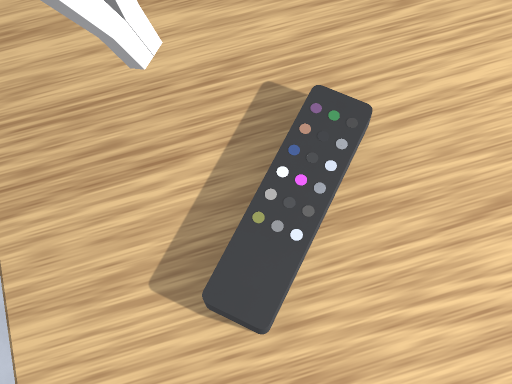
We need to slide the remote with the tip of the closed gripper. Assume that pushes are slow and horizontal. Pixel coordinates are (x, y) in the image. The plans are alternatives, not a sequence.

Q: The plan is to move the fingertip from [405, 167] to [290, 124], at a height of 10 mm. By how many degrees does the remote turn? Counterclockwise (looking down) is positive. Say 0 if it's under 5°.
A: 32

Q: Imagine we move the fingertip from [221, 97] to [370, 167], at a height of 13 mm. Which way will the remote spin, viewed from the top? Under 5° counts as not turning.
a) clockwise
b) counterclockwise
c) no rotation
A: a

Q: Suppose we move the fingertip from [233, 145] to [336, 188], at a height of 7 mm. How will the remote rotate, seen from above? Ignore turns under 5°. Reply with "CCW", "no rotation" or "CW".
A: CW

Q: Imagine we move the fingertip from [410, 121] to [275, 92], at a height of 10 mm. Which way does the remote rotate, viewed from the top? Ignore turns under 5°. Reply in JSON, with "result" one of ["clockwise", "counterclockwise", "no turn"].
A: {"result": "counterclockwise"}

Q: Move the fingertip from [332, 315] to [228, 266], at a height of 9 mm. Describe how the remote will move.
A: It slides, and turns clockwise by about 30° (seen from above).

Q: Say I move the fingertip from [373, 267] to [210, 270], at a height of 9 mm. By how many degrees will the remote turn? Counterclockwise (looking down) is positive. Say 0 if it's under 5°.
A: -31

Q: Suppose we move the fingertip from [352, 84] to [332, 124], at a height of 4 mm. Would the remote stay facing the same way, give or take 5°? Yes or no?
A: Yes

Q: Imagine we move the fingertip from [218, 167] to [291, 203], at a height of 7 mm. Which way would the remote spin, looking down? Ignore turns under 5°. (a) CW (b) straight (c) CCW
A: b

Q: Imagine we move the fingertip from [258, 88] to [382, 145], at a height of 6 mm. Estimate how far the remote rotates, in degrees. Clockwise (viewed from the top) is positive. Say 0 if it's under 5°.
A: 34
